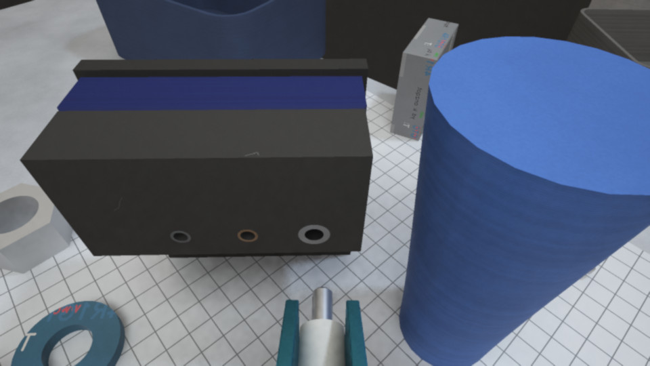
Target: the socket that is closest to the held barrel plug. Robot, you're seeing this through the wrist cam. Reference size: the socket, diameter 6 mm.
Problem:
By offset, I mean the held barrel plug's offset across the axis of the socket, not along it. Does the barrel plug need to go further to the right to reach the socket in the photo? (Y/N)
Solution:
N

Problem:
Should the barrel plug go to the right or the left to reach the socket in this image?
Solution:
The left

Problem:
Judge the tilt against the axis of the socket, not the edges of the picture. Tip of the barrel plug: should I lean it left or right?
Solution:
Left.

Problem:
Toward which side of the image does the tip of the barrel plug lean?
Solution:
Right

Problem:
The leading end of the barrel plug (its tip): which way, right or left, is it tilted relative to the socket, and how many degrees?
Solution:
Right, 2°

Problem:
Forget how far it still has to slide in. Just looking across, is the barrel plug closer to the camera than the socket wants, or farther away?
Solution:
closer

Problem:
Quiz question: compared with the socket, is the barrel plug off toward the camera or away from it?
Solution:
Toward it

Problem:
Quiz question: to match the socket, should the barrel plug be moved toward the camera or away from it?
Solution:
Away from it
